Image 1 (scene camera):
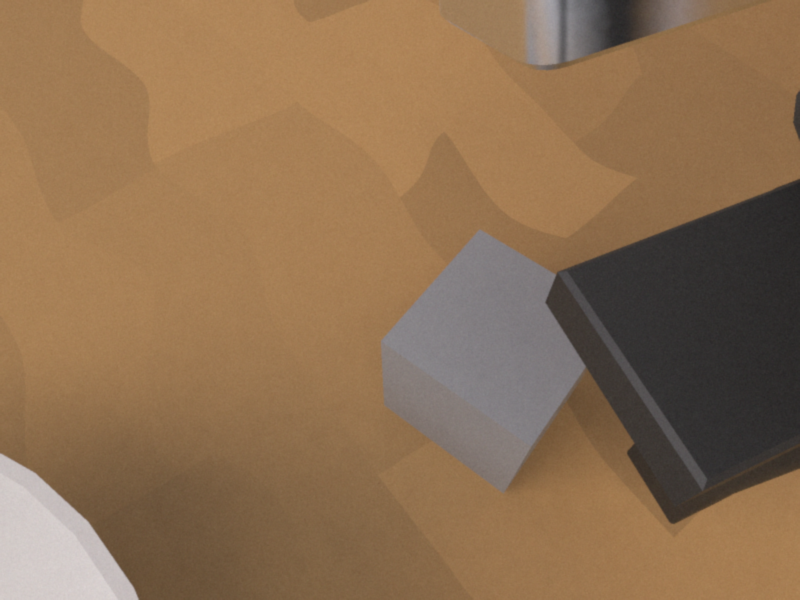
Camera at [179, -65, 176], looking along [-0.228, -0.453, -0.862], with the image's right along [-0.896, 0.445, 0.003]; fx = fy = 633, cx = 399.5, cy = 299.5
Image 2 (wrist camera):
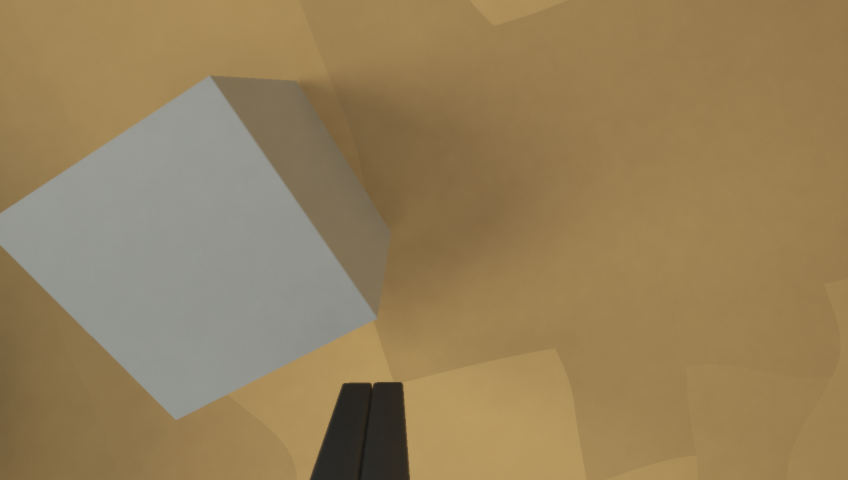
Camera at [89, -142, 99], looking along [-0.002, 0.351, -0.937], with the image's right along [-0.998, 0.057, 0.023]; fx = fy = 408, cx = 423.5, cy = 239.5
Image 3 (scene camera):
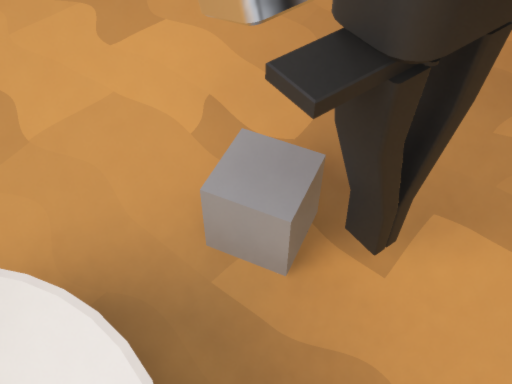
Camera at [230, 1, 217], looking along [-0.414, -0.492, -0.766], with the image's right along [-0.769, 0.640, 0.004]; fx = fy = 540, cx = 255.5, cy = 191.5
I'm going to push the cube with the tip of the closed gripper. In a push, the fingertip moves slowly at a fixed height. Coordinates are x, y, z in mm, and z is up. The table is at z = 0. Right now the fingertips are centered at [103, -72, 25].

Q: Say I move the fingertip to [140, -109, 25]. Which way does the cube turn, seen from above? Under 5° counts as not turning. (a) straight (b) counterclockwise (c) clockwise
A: c

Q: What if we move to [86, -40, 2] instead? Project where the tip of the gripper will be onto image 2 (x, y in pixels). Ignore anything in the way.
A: [444, 436]

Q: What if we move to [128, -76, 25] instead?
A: [262, 409]

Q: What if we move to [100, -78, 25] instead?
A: [385, 393]

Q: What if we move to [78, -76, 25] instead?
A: [481, 395]

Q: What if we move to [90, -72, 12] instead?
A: [429, 376]
